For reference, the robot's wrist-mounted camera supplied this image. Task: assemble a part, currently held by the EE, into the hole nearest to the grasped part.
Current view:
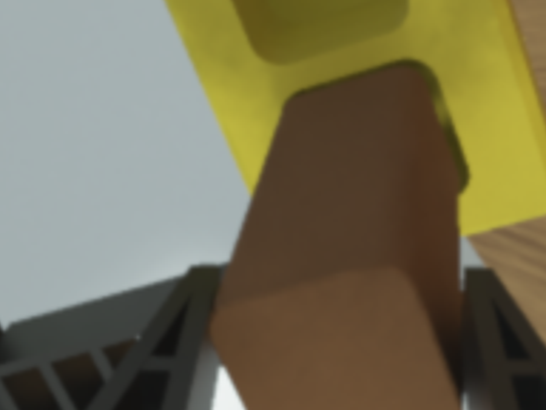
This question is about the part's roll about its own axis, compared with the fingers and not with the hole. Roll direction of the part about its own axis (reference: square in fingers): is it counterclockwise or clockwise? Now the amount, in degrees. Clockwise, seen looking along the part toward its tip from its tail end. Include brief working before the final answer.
Across its tip, its midline runs from (302, 167) to (439, 127)
Square in the fingers, that would run from (297, 144) to (443, 151)
So it's rolled about 20° counterclockwise
So: 20° counterclockwise
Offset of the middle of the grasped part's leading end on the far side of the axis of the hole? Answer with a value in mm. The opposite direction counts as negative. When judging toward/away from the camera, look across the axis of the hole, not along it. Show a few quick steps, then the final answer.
Tip at (370, 147), hole at (376, 146)
Gap along the axis ≈ 1.4 mm
Pushed straight in, it lands at (370, 144)
Its miss has a component of 0.9 px to the near side
Scale that way ≈ 4.65 px/mm
Offset = 0.9 / 4.65 = 0.2 mm
So: -0.2
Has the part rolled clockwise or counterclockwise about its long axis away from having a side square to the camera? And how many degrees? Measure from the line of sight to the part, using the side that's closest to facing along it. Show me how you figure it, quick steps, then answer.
Across its tip, its midline runs from (302, 167) to (439, 127)
Square to the camera, that would run from (298, 136) to (442, 158)
So it's rolled about 27° counterclockwise
So: 27° counterclockwise
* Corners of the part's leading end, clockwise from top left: (276, 104), (416, 61), (462, 190), (327, 227)
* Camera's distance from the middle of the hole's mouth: 20.6 cm
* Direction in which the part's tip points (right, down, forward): [0.10, -0.41, 0.91]
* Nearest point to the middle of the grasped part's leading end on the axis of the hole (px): (375, 149)
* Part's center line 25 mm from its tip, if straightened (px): (360, 211)
